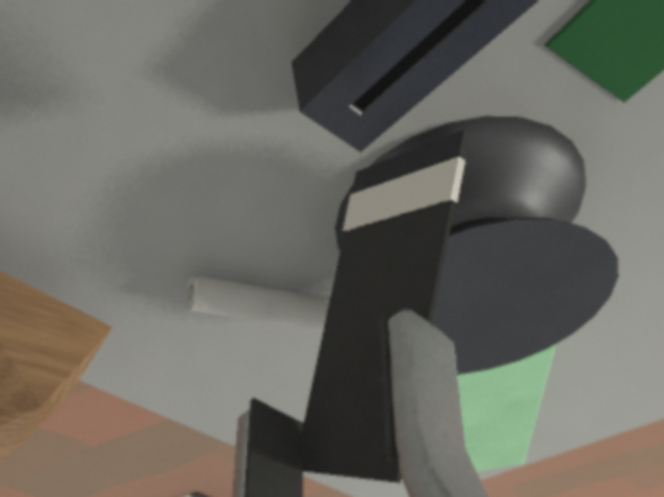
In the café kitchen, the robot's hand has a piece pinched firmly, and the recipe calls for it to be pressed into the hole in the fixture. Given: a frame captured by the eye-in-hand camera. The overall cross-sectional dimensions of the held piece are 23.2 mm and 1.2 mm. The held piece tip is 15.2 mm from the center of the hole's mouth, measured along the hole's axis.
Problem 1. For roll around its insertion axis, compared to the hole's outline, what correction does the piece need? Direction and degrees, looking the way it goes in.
Clockwise 6°
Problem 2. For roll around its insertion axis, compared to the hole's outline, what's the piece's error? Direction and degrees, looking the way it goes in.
Counterclockwise 6°
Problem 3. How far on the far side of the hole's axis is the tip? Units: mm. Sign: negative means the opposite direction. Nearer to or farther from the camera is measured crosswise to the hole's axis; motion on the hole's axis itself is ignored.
3
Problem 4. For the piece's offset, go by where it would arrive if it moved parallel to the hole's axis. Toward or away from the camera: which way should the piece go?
Toward the camera
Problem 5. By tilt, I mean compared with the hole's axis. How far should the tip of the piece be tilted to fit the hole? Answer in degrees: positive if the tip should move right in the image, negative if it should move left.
-24°
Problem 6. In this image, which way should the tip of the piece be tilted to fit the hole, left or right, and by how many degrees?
Left, 24 degrees
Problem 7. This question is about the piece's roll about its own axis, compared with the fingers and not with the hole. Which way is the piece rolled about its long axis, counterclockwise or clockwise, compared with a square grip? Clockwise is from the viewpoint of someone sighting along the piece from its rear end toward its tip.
Counterclockwise
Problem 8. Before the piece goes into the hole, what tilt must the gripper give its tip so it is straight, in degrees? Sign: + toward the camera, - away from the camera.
-13°
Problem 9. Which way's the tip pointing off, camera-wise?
Toward the camera.
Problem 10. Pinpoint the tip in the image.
x=408, y=153
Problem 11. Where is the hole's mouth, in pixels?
x=414, y=57
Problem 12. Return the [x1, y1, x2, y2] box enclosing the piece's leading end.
[355, 129, 470, 174]
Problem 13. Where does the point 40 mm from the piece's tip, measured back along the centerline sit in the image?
x=354, y=416
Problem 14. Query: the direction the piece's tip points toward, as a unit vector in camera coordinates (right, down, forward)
[0.20, -0.97, 0.12]
